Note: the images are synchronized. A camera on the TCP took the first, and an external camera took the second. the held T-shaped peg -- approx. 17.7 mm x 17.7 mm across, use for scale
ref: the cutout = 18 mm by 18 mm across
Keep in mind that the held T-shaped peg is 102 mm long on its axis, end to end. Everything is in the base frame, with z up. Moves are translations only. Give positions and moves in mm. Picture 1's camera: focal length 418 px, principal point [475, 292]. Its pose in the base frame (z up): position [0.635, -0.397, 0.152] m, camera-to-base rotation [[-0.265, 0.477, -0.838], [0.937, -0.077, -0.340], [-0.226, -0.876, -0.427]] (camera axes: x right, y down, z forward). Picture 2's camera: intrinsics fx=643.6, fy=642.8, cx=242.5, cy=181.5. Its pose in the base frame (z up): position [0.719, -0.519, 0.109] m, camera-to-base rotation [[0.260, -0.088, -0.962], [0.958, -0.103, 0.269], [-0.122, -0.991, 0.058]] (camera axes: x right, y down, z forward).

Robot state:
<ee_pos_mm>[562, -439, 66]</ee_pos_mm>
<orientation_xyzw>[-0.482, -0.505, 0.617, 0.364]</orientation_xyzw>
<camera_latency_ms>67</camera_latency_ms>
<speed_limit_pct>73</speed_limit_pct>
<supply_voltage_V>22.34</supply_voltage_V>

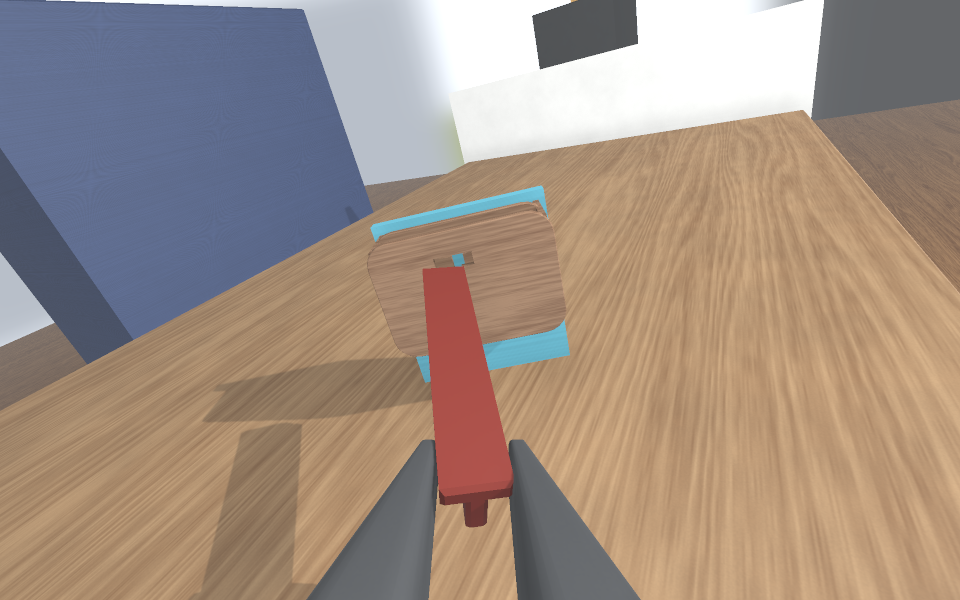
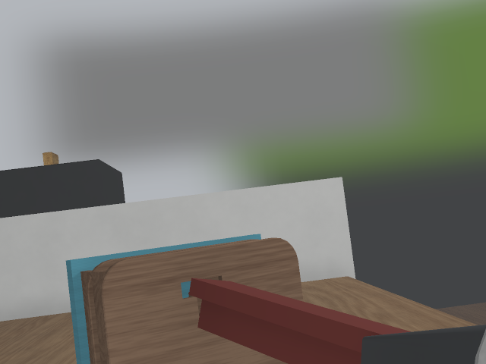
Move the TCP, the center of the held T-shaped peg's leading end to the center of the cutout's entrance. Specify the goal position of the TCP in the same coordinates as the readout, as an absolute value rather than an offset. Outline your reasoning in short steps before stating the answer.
Now at [562, -439, 66]
Move by [-13, 2, -1]
x: 562 - 13 = 549
y: -439 + 2 = -437
z: 66 - 1 = 65
=> [549, -437, 65]
